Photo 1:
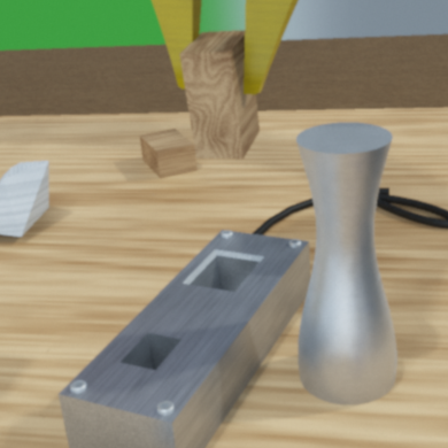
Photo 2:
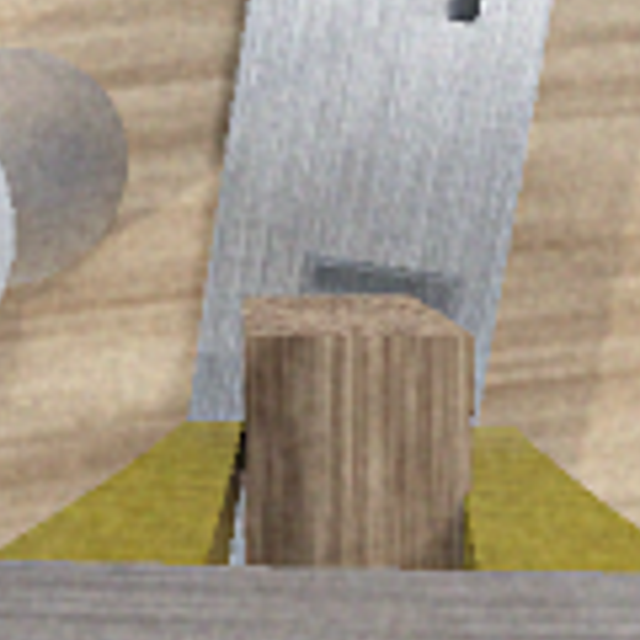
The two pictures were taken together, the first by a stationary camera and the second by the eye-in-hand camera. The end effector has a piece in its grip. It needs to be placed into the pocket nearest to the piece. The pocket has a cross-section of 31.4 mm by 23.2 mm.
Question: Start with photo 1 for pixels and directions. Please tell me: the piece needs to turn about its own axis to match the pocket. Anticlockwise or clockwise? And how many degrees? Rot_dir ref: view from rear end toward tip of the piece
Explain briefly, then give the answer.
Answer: Across its tip, its midline runs from (206, 144) to (252, 144)
Matched to the pocket, that would run from (207, 142) to (250, 145)
So it's rolled about 8° anticlockwise
So: clockwise, 8°
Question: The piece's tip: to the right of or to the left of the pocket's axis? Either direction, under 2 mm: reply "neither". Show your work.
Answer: Tip at (228, 144), pocket at (224, 269)
Gap along the axis ≈ 66.5 mm
Pushed straight in, it lands at (239, 280)
Its miss has a component of 14.2 px to the right
Scale that way ≈ 2.13 px/mm
Offset = 14.2 / 2.13 = 6.7 mm
So: right
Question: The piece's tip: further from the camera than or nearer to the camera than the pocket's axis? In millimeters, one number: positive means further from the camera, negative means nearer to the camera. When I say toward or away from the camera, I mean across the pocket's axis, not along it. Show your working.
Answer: Photo 1: tip at (228, 144), pocket at (224, 269)
Photo 2: tip at (326, 414), pocket at (369, 368)
Let g be the gap along the axis, d the offset away from photo 1's camera, and s the offset to the right in photo 1
s ≈ 6.6 mm
In photo 1 it looks 53.0 mm out along the axis: 0.88 g + 0.48 d = 53.0
In photo 2 it looks 3.6 mm out along the axis: 0.22 g + 0.98 d = 3.6
Solving: g = 66.3 mm, d = -11.2 mm
So: -11.2
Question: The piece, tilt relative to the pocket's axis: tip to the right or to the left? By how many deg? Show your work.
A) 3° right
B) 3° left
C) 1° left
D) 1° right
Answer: Tip at (228, 144)
30 mm back along its center line: (219, 77)
If it were straight, that would be at (223, 75)
The difference has a component of 3.9 px to the left
At about 2.44 px/mm, that's 3.9 / 2.44 = 1.6 mm
Its rear end leans asin(1.6 / 30) = 3° that way, so its tip points to the right
So: A
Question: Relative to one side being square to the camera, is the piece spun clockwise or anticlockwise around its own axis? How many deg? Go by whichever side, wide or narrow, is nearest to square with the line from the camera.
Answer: clockwise, 19°
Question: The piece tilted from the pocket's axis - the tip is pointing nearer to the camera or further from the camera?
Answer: further
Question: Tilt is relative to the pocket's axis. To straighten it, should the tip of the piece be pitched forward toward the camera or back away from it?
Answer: The tip should be pitched forward toward the camera.
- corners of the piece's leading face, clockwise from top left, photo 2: (241, 296), (411, 295), (409, 527), (243, 530)
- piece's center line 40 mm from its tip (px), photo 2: (356, 481)
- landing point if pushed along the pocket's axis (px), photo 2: (310, 317)
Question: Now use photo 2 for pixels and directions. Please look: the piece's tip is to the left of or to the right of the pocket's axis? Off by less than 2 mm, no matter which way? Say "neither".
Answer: left
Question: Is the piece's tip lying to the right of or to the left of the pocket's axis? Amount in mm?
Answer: left, 9.7 mm
